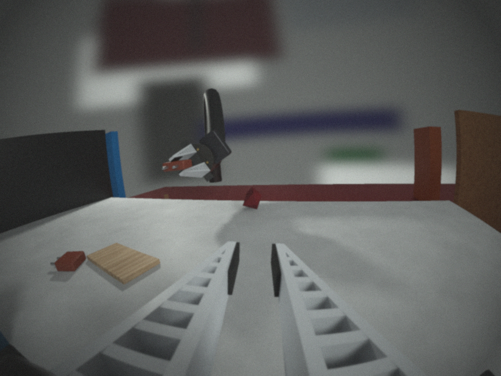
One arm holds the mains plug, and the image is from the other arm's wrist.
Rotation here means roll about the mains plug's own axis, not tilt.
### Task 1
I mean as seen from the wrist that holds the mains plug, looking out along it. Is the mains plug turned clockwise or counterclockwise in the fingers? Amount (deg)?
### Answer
Counterclockwise, 31°
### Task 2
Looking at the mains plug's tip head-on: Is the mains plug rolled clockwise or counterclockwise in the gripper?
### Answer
Clockwise
